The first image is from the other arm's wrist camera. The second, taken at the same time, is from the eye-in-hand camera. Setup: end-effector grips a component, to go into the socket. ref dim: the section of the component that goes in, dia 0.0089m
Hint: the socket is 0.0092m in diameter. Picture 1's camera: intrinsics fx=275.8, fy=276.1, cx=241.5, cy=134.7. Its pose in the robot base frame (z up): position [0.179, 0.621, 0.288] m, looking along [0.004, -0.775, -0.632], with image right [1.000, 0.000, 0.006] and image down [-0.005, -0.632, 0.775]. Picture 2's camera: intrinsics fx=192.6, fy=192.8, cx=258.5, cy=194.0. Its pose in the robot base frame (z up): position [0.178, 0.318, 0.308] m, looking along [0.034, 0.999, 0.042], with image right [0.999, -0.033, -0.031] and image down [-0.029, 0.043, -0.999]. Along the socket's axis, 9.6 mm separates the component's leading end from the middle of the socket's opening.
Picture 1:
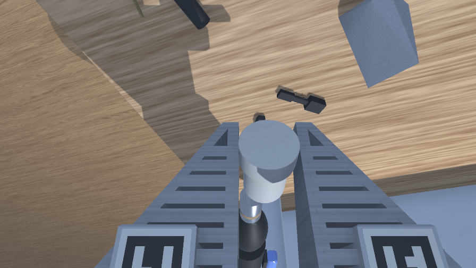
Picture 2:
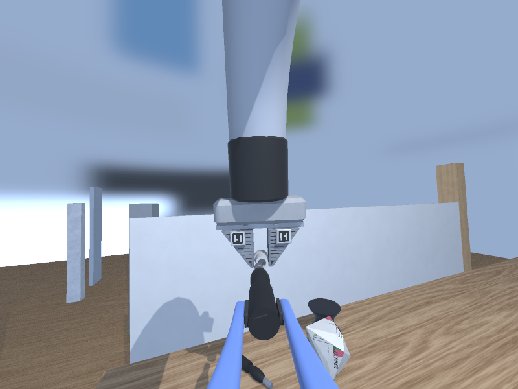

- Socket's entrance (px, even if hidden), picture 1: (263, 184)
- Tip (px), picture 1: (251, 195)
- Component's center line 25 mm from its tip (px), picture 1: (250, 220)
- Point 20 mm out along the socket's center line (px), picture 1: (260, 207)
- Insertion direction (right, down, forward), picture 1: [0.00, -0.62, -0.79]
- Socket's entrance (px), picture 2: (261, 262)
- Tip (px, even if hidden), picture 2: (258, 266)
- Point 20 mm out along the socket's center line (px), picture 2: (262, 269)
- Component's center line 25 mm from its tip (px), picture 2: (259, 275)
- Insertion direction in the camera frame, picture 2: [-0.03, 0.02, 1.00]
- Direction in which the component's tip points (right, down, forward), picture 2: [-0.03, 0.02, 1.00]
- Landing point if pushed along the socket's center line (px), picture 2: (258, 263)
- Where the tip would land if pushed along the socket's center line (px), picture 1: (252, 183)
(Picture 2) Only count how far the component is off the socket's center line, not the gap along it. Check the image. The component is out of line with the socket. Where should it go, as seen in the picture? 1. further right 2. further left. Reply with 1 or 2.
1
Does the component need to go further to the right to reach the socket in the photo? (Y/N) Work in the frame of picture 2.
Y
